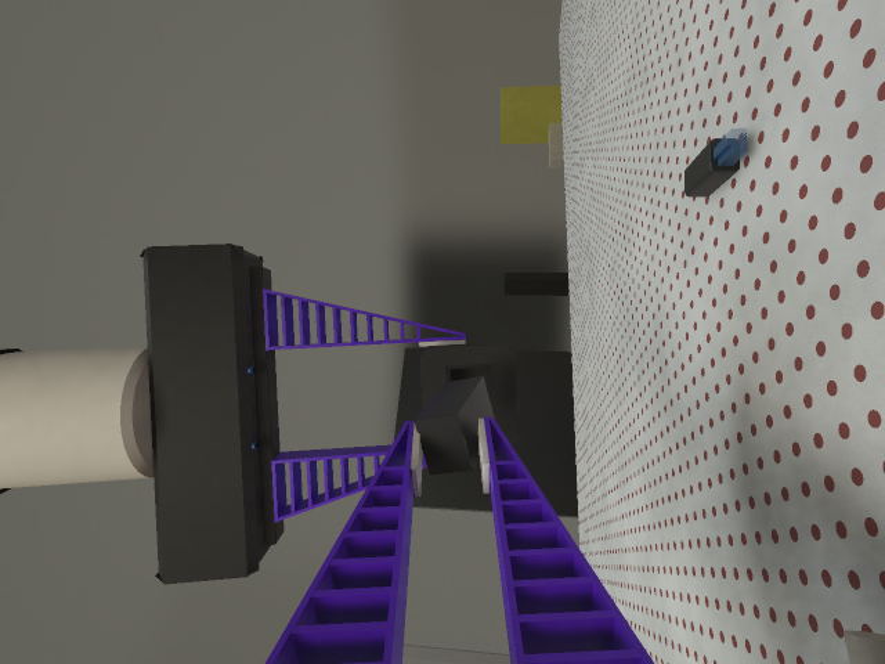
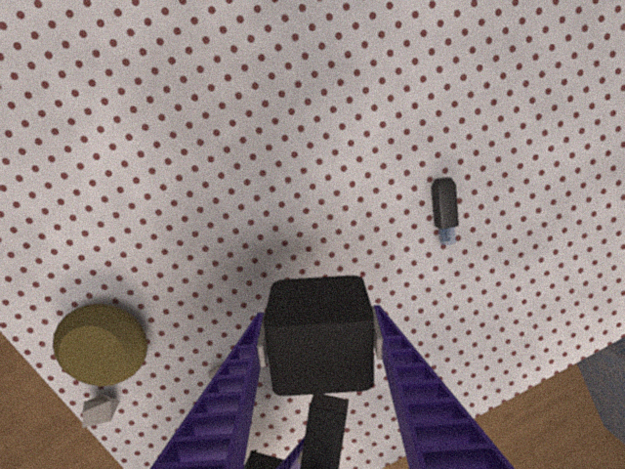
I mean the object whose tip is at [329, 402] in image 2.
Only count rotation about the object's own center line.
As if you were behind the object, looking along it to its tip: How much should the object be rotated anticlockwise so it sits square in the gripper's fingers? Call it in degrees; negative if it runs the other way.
-12

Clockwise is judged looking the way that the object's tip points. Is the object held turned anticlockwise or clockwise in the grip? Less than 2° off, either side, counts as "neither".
Anticlockwise
